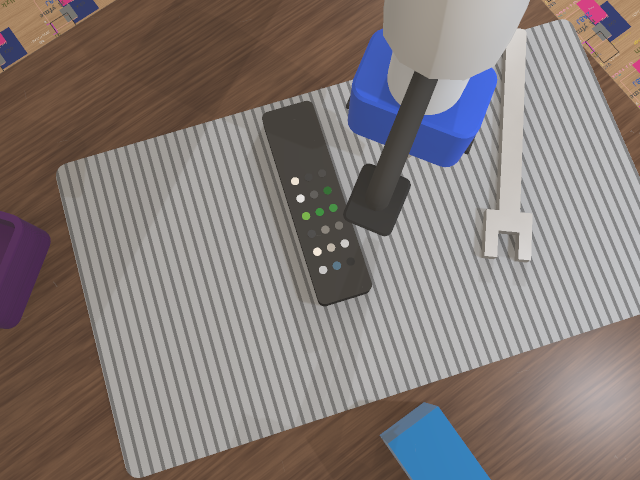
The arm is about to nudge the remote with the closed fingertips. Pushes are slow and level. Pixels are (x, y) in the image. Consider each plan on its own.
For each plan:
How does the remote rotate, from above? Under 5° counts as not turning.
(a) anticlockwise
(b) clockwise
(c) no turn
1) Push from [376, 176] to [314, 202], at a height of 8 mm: c
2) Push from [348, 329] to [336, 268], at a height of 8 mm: c
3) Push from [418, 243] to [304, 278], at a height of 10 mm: b
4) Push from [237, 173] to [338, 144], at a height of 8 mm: b
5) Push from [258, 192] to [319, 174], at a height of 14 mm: b
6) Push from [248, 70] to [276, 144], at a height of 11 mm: c
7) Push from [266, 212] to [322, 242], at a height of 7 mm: a
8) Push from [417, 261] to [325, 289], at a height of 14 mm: b
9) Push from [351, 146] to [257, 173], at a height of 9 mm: a
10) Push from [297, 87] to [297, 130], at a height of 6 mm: c
